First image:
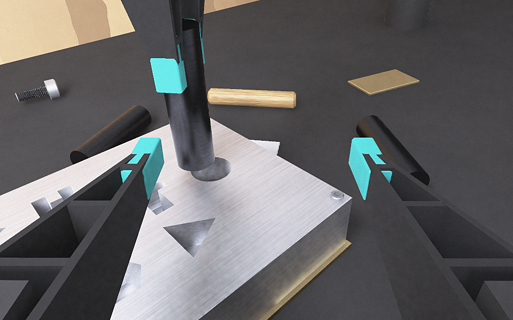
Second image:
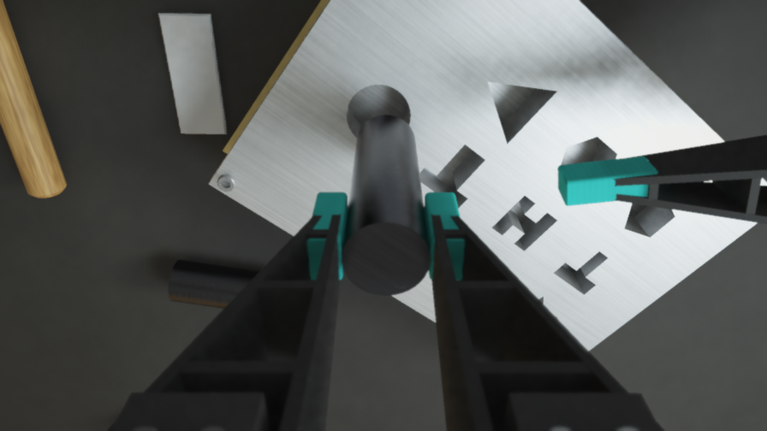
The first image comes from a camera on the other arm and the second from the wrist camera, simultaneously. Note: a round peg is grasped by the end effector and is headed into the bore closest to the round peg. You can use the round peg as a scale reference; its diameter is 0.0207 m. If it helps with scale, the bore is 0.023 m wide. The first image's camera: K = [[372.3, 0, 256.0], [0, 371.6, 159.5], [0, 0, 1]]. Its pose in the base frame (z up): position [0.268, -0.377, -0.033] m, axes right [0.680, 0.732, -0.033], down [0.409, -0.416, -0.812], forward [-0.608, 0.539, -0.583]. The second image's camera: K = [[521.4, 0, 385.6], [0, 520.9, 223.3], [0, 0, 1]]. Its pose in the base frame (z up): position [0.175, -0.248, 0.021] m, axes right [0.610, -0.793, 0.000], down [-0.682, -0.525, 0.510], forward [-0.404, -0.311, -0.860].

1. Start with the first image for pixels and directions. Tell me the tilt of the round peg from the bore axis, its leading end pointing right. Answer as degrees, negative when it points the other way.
0
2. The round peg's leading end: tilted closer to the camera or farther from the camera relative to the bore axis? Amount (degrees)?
0 degrees
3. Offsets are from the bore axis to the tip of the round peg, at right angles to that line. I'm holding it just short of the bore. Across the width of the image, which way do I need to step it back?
To the right.
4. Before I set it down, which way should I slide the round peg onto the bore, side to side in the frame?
Right
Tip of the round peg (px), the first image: [196, 159]
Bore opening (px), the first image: [211, 168]
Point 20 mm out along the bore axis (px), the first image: [207, 138]
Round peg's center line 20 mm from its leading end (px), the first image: [191, 128]
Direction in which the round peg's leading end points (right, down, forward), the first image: [0.03, 0.81, 0.58]
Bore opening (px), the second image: [378, 116]
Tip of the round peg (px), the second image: [386, 143]
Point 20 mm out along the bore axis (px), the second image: [377, 136]
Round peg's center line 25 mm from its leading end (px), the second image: [386, 173]
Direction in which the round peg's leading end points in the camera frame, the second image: [0.00, -0.51, 0.86]
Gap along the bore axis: 7.5 mm
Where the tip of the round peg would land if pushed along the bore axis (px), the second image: [386, 135]
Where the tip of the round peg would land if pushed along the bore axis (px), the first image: [197, 170]
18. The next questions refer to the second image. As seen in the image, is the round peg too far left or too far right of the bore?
Too far right
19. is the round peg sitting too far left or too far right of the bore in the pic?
too far right
